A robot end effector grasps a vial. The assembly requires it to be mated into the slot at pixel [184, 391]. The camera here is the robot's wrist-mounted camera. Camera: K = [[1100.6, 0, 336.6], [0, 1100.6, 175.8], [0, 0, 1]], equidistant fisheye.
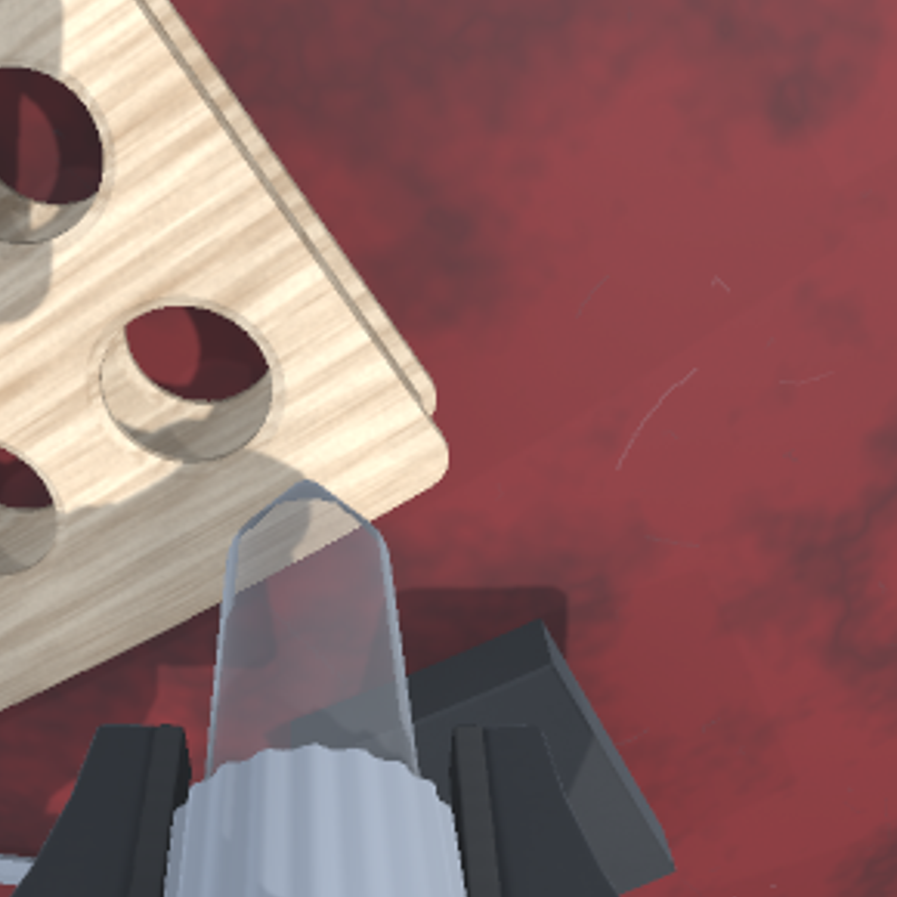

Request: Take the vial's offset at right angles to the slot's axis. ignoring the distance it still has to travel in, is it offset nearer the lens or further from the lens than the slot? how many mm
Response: further from the lens, 7.9 mm

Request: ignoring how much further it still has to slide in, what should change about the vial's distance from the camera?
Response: make it closer

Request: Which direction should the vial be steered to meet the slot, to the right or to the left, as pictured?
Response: It should be steered to the left.

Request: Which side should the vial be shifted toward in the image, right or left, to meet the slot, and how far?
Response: Left, 15.2 mm
